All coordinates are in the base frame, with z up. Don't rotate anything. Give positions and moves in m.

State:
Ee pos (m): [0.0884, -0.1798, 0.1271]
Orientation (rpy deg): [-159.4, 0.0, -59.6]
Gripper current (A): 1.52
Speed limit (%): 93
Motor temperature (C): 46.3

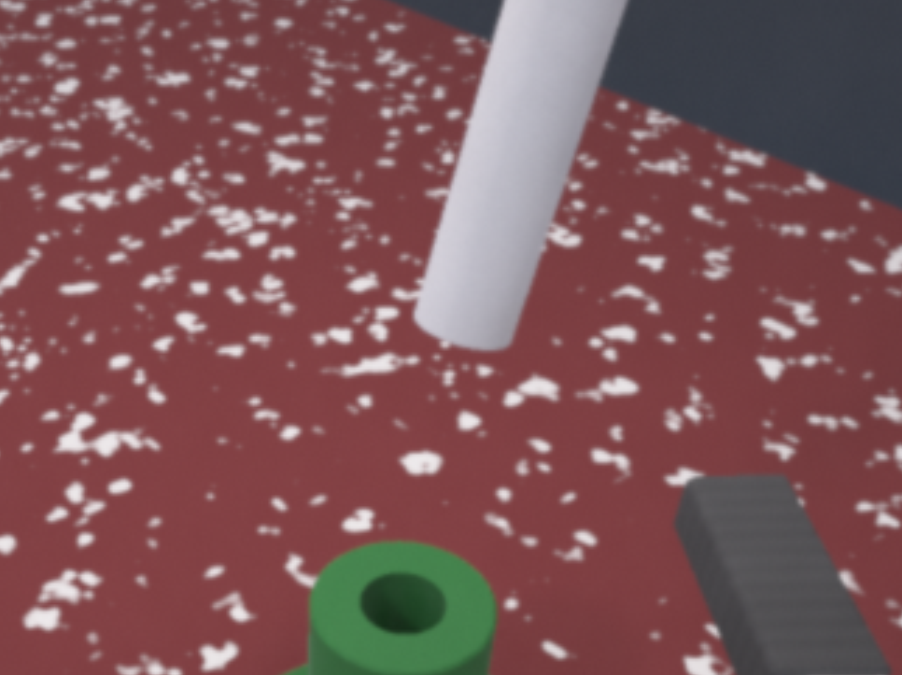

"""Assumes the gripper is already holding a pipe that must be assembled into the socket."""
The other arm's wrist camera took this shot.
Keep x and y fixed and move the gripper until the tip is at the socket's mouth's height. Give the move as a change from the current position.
[0.0000, 0.0000, -0.0393]

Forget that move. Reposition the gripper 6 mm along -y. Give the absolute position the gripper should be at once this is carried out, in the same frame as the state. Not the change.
[0.0884, -0.1858, 0.1271]
